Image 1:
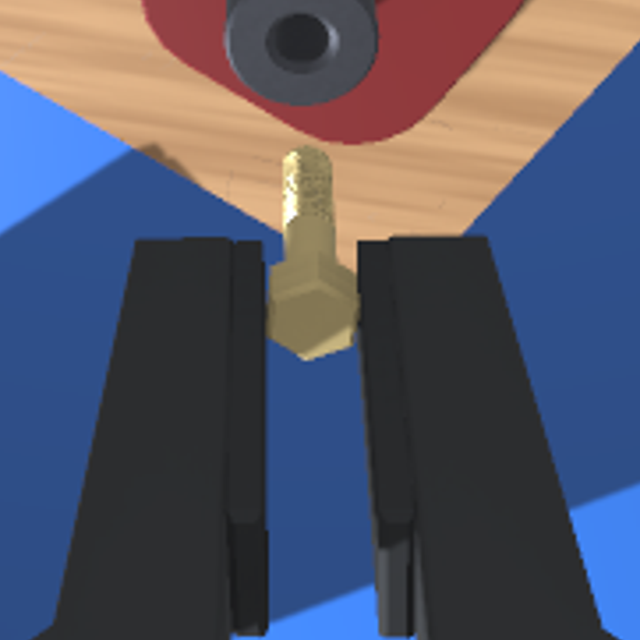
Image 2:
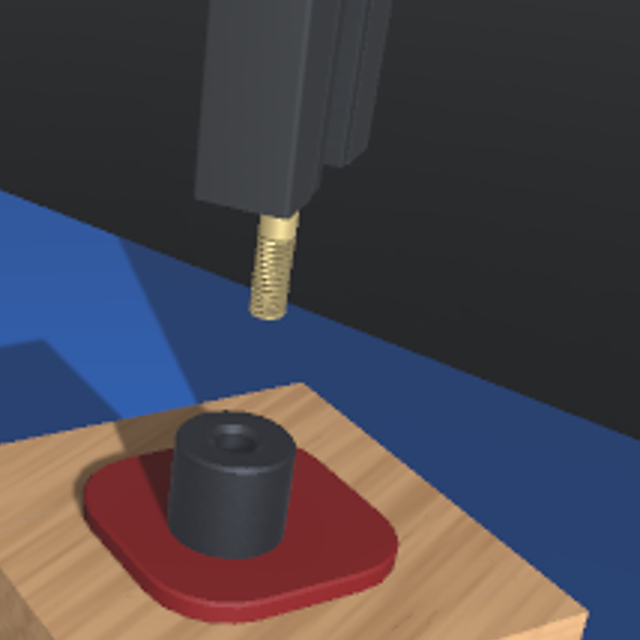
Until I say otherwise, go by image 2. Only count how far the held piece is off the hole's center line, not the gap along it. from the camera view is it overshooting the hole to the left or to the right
to the right

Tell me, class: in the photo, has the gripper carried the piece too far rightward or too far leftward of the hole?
It has carried it too far rightward.

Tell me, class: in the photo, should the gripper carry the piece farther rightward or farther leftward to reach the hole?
It should carry it farther leftward.
